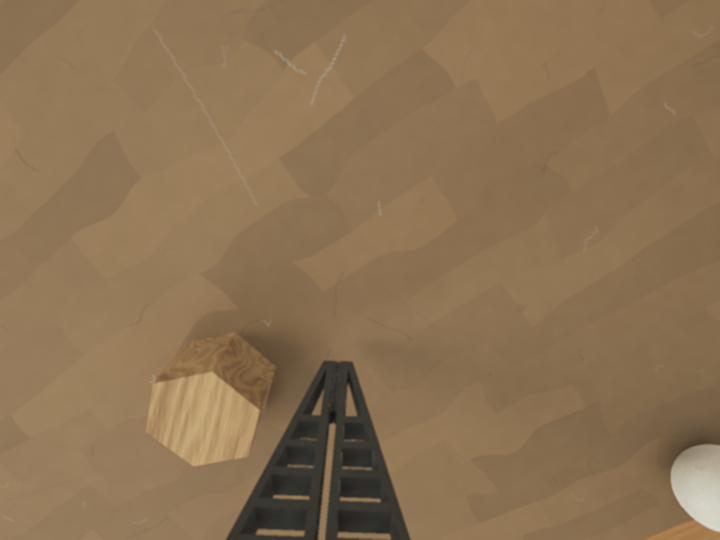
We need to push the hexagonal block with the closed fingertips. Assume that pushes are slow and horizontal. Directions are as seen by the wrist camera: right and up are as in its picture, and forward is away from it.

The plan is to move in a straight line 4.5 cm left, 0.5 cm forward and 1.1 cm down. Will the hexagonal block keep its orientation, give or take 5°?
Yes
